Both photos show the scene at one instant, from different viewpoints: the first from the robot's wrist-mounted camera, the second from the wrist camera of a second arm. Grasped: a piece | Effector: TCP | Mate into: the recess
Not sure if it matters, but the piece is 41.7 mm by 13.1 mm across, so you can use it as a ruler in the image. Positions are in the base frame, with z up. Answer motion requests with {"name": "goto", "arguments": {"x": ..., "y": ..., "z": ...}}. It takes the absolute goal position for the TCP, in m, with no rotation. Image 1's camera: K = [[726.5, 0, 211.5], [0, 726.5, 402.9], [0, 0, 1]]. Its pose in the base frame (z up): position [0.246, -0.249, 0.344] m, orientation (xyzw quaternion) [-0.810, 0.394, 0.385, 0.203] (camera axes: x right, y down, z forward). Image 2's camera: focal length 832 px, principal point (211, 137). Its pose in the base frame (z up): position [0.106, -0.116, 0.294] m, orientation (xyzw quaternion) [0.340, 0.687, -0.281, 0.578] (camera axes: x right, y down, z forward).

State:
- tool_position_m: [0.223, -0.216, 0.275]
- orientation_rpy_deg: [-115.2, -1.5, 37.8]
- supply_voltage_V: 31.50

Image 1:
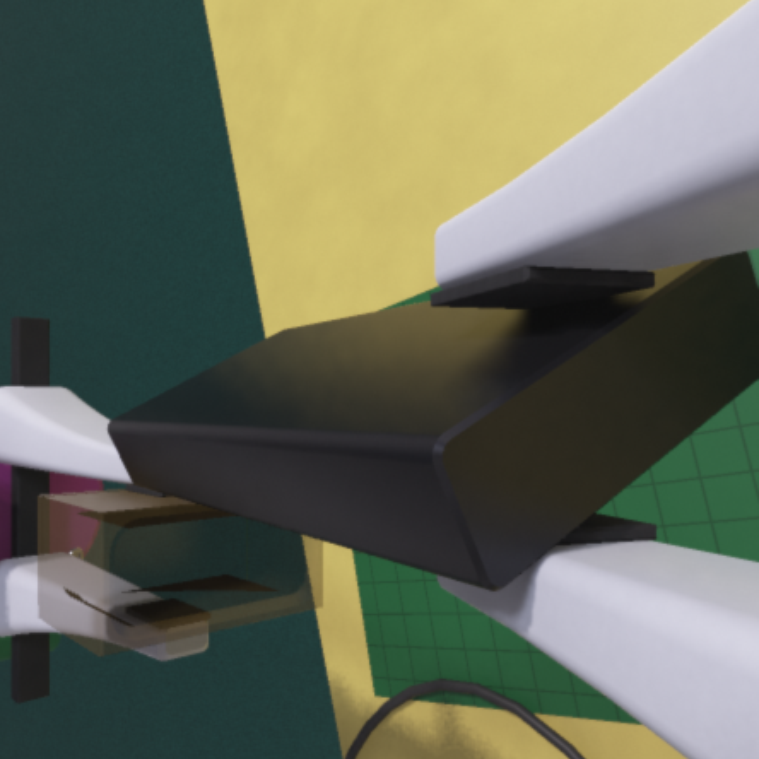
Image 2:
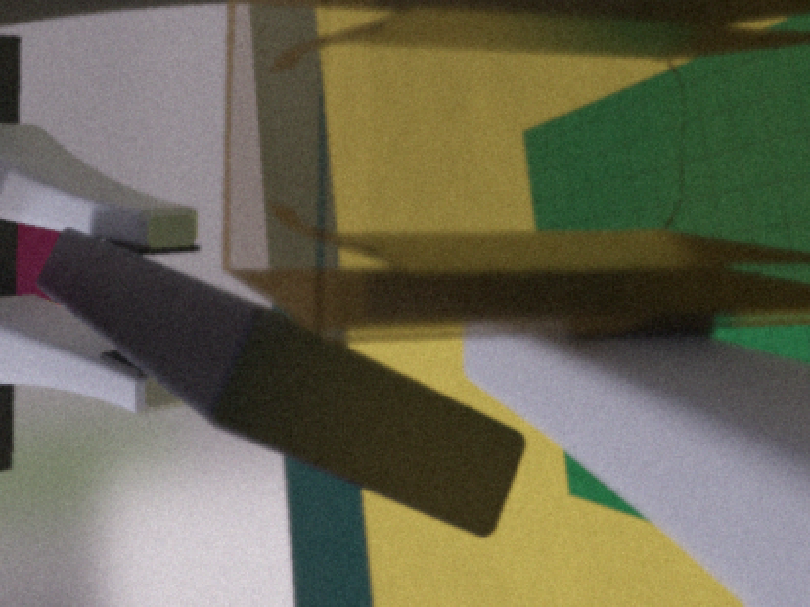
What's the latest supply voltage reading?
31.50 V
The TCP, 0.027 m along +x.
{"name": "goto", "arguments": {"x": 0.250, "y": -0.216, "z": 0.275}}
